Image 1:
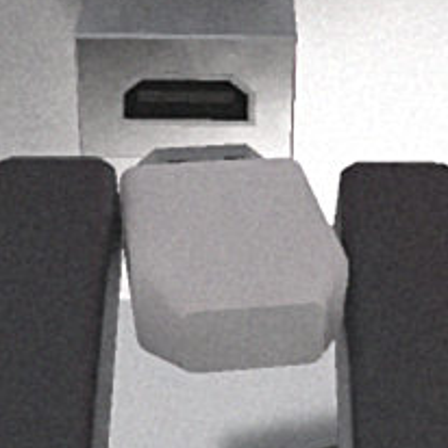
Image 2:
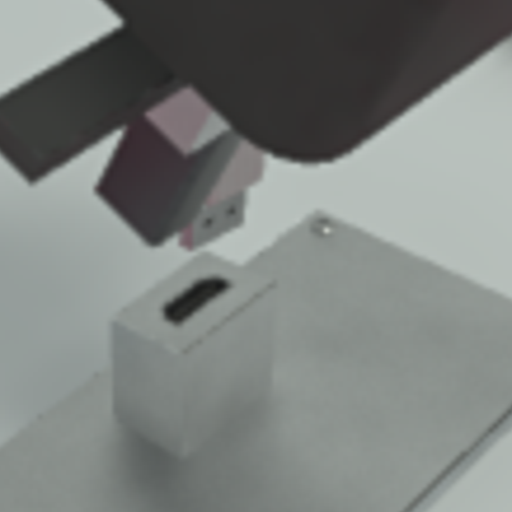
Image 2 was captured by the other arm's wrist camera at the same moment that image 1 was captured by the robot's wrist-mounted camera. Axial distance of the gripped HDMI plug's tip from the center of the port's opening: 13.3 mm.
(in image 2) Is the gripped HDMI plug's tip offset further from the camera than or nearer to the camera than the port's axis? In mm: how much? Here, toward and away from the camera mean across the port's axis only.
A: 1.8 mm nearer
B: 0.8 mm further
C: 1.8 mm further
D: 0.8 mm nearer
B
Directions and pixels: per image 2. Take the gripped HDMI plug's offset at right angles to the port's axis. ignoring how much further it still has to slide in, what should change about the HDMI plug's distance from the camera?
make it closer
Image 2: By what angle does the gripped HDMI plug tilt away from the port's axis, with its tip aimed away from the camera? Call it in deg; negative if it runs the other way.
-9
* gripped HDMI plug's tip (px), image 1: (200, 163)
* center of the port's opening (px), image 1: (185, 99)
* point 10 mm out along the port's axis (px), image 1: (181, 138)
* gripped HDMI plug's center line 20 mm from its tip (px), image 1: (227, 253)
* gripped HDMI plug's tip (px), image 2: (207, 234)
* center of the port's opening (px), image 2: (193, 298)
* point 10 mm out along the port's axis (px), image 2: (193, 253)
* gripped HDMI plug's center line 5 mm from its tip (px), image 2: (209, 208)
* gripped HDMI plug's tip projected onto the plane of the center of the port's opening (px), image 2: (207, 296)
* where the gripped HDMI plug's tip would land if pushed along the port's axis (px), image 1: (204, 110)
